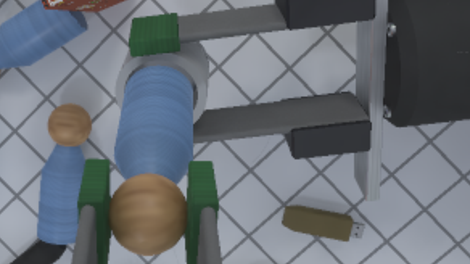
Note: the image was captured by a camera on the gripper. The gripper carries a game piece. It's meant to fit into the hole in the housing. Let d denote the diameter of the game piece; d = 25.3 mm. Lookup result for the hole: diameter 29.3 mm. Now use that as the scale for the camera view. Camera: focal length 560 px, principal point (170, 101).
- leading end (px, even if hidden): (159, 94)
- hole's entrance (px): (160, 94)
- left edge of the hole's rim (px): (124, 85)
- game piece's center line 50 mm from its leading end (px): (150, 189)
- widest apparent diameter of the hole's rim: 74 px
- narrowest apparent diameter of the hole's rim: 65 px
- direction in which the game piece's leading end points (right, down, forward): [0.03, -0.57, 0.82]
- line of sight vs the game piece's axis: 34°
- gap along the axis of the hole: 12.3 mm
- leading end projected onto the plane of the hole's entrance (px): (162, 79)
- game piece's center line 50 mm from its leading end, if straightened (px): (139, 172)

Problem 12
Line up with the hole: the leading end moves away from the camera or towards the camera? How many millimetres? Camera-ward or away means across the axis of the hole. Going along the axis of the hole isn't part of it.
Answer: away, 6.5 mm

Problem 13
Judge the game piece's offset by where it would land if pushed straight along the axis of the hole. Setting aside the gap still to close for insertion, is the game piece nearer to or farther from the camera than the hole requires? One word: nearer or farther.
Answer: nearer

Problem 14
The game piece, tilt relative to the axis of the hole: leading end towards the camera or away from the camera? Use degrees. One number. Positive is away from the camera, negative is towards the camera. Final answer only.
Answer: -6

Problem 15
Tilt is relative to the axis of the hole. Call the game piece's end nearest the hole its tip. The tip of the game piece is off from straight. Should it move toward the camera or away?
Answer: away

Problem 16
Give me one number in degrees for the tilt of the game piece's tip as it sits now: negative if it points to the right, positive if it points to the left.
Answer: +5°

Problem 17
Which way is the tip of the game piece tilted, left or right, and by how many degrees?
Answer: Left, 5 degrees
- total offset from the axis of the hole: 6.5 mm
